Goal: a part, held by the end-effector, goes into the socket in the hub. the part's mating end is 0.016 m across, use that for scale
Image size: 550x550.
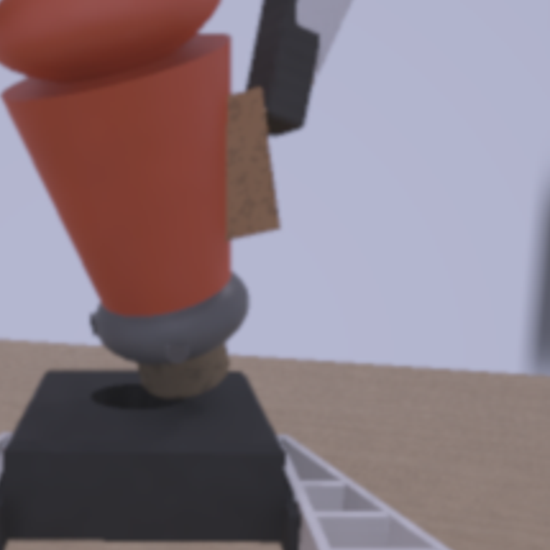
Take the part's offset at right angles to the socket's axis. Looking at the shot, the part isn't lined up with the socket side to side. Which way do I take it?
Left
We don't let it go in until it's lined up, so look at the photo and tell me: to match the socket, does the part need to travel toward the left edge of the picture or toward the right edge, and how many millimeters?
Toward the left edge, 8.6 mm
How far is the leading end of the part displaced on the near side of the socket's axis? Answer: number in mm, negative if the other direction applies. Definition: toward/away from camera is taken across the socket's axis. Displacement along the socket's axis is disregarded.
2.9
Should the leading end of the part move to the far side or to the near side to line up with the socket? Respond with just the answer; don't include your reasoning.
far side
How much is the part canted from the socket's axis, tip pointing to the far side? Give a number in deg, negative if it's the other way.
17
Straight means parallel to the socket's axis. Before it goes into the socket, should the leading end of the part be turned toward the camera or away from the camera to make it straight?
toward
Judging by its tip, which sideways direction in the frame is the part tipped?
Right
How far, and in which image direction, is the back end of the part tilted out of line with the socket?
13° to the left
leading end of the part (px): (185, 373)
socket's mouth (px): (137, 396)
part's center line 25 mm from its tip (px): (155, 243)
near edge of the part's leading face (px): (189, 396)
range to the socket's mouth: 13.8 cm
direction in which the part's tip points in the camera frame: [0.22, 0.84, 0.50]
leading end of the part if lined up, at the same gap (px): (137, 369)
